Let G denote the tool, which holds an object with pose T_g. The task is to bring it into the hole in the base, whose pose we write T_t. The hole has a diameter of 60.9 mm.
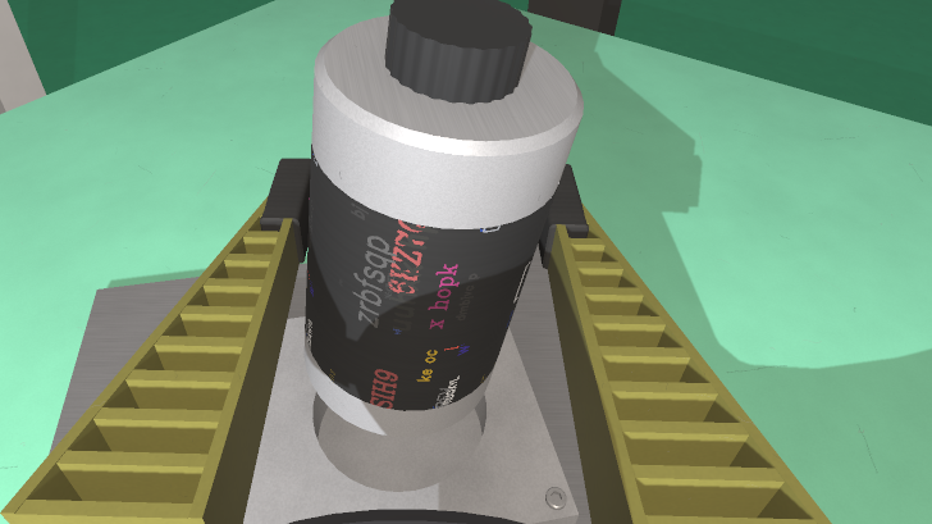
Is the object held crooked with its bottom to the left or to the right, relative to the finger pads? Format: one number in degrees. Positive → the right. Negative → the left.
-7
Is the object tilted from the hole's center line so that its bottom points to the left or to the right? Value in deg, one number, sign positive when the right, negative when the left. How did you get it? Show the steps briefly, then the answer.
Bottom at (398, 352)
50 mm back along its center line: (420, 238)
If it were straight, that would be at (396, 237)
The difference has a component of 23.2 px to the right
At about 3.73 px/mm, that's 23.2 / 3.73 = 6.2 mm
Its top leans asin(6.2 / 50) = 7° that way, so its bottom points to the left
Answer: -7
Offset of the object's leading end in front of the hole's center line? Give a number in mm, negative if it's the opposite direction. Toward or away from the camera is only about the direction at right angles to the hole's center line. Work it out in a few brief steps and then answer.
Bottom at (398, 352), hole at (400, 404)
Gap along the axis ≈ 31.7 mm
Pushed straight in, it lands at (399, 407)
Its miss has a component of 3.7 px toward the viewer
Scale that way ≈ 2.59 px/mm
Offset = 3.7 / 2.59 = 1.4 mm
Answer: +1.4
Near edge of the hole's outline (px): (401, 491)
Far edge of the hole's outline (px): (398, 333)
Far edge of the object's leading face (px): (397, 286)
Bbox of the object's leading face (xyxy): [311, 286, 483, 433]
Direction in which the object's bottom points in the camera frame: [-0.14, 0.78, 0.61]
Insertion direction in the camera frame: [-0.01, 0.79, 0.62]
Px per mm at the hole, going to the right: 2.8
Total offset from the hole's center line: 1.4 mm
